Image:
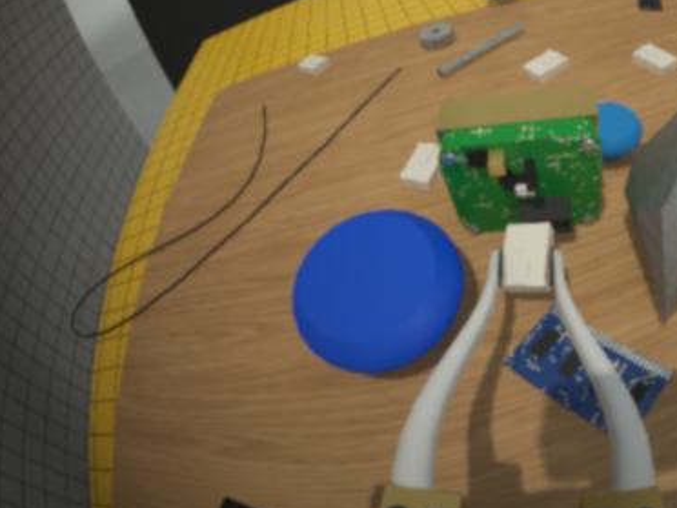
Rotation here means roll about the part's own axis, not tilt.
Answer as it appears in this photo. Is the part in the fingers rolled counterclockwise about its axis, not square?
yes

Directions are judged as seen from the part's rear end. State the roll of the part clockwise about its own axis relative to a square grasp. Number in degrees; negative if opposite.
-17

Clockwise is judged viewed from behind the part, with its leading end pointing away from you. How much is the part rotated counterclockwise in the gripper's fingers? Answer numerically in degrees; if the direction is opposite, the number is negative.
+17

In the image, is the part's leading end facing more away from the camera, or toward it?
away
